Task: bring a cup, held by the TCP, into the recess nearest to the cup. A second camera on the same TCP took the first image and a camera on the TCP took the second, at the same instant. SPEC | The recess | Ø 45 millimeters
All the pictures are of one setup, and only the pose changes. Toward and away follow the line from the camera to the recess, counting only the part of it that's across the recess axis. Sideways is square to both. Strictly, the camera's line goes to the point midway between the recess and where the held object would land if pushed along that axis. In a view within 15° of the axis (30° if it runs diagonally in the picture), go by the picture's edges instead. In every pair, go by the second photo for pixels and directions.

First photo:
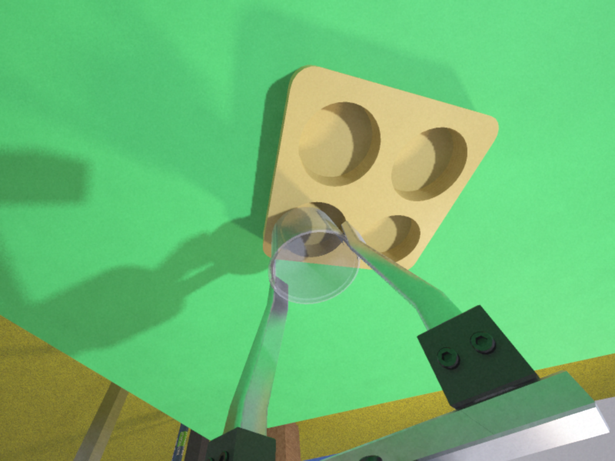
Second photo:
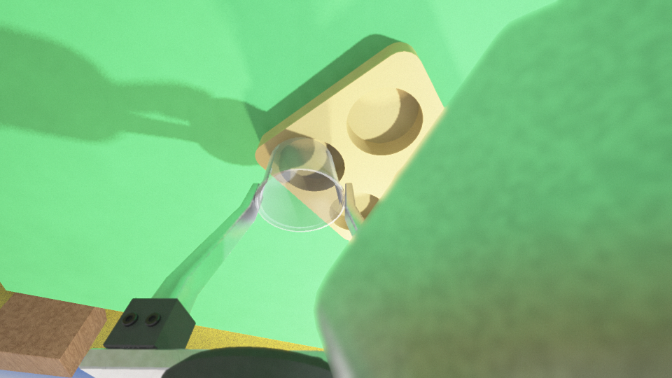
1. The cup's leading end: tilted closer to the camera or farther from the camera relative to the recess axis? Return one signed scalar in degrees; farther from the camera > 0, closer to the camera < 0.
+2

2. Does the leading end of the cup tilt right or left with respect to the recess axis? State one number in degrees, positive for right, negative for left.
-6

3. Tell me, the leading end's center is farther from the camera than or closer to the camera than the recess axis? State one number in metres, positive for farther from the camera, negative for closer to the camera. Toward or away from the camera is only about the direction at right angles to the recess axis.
-0.0033
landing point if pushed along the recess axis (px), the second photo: (302, 161)
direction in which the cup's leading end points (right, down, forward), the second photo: [-0.10, -0.68, 0.72]

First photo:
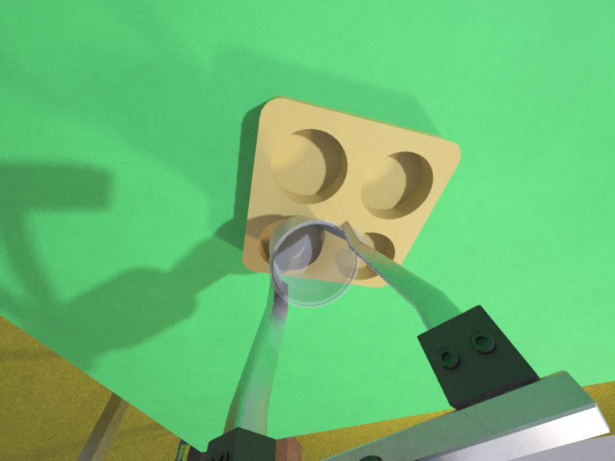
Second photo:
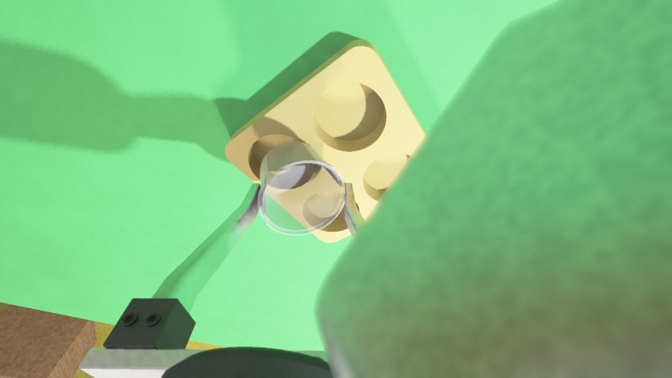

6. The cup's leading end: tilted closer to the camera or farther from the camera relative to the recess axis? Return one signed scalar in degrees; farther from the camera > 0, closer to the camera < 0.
+13

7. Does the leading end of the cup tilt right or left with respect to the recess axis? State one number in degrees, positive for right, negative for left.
-17
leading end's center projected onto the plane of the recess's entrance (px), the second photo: (294, 164)
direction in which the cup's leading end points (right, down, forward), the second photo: [-0.33, -0.53, 0.78]

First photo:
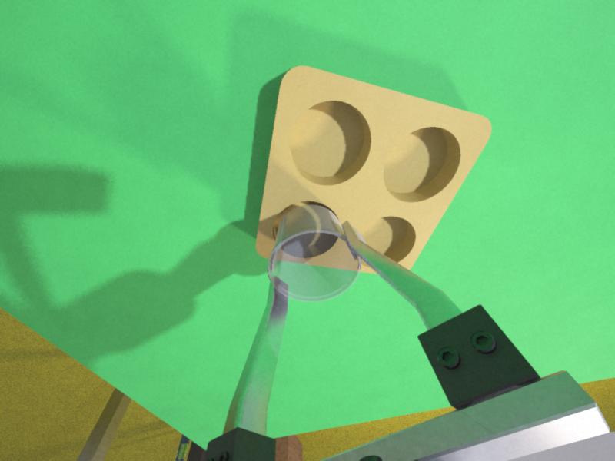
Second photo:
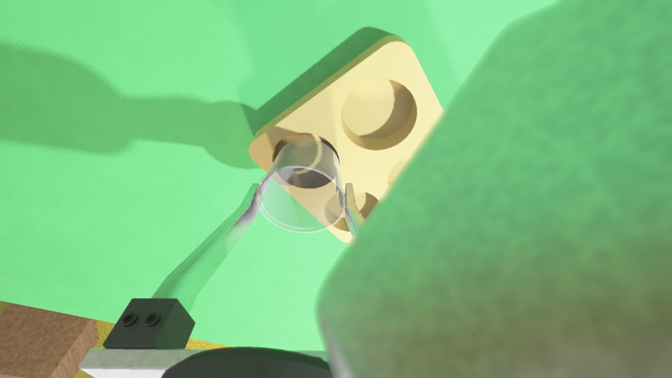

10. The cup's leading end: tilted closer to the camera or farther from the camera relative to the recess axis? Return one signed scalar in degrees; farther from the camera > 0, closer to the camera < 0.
0

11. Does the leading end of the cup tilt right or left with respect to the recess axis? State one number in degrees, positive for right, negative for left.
0
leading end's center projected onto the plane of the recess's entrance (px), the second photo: (308, 163)
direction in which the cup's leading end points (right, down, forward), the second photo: [0.02, -0.64, 0.77]

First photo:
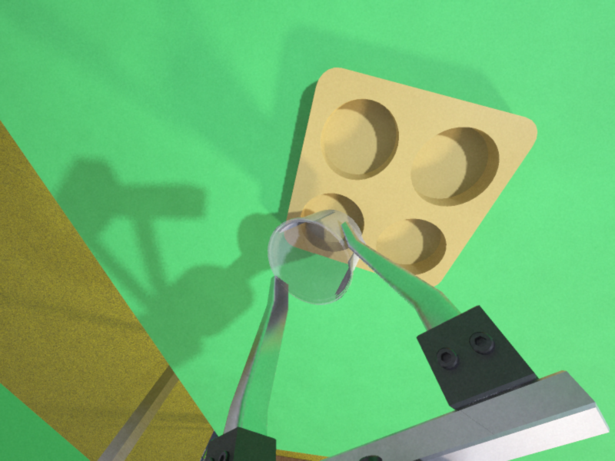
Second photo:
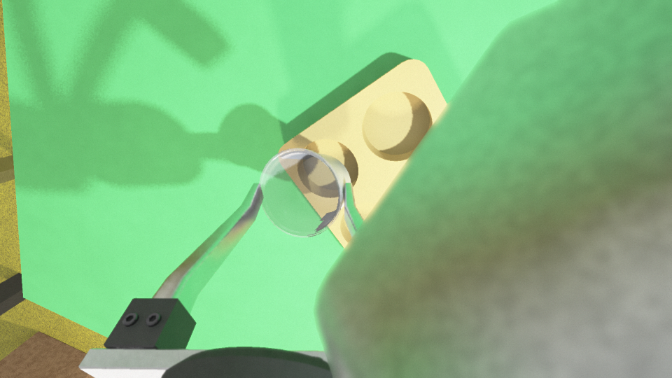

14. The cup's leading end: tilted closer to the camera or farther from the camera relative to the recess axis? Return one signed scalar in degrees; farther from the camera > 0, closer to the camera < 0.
+9

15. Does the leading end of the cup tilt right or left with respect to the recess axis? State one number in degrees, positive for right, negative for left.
+14

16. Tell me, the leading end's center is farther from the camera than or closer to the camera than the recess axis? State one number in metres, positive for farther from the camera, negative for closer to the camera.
+0.0043
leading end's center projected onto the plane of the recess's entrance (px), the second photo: (326, 175)
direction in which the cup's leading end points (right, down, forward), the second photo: [0.28, -0.17, 0.94]

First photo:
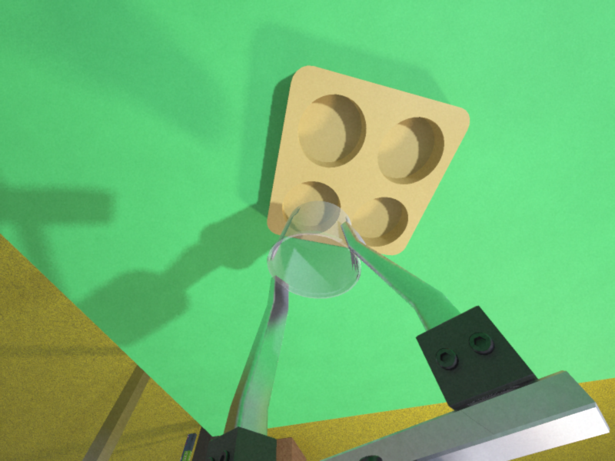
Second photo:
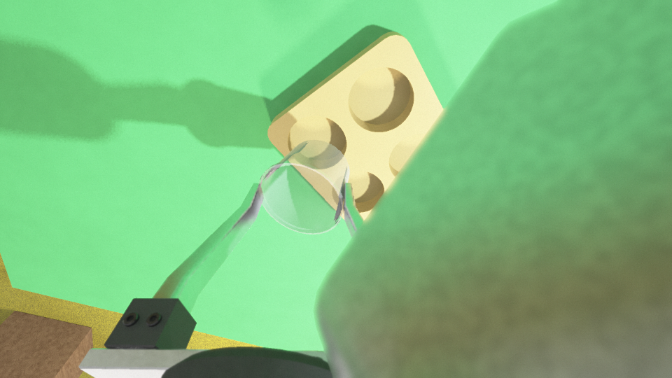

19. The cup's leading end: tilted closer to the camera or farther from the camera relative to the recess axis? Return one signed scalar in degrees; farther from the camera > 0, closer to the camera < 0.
-3

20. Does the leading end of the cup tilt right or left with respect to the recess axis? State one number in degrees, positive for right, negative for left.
+12

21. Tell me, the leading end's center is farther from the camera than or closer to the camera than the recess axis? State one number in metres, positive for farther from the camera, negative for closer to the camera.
-0.0010
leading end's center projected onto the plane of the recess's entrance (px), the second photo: (323, 144)
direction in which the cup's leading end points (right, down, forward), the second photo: [0.23, -0.59, 0.78]
